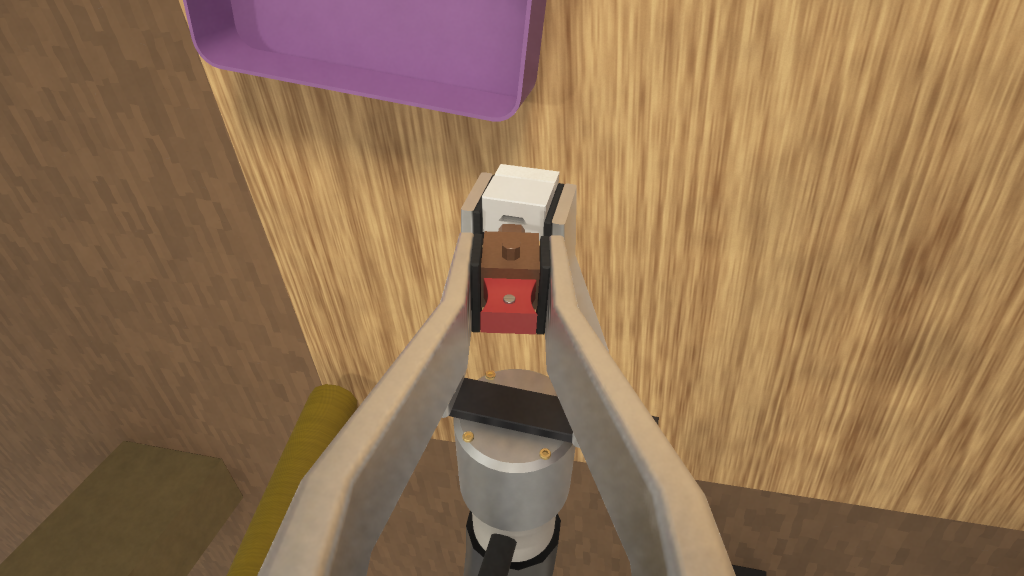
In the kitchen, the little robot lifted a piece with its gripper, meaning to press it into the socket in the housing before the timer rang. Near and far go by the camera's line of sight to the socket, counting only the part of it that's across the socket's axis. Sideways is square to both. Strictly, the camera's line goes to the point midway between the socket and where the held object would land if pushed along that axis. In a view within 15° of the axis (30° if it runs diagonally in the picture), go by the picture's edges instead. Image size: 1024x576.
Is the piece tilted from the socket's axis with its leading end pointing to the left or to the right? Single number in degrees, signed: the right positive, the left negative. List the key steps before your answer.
Leading end at (511, 226)
30 mm back along its center line: (509, 287)
If it were straight, that would be at (485, 284)
The difference has a component of 23.6 px to the right
At about 3.71 px/mm, that's 23.6 / 3.71 = 6.4 mm
Its tail end leans asin(6.4 / 30) = 12° that way, so its leading end points to the left
Final answer: -12
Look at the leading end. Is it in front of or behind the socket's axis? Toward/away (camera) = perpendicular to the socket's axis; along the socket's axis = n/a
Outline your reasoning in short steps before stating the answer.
Leading end at (511, 226), socket at (512, 219)
Gap along the axis ≈ 1.6 mm
Pushed straight in, it lands at (513, 223)
Its miss has a component of 3.7 px away from the viewer
Scale that way ≈ 2.67 px/mm
Offset = 3.7 / 2.67 = 1.4 mm
Final answer: behind
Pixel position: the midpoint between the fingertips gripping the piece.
(510, 269)
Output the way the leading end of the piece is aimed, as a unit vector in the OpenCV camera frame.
[0.03, -0.63, 0.78]
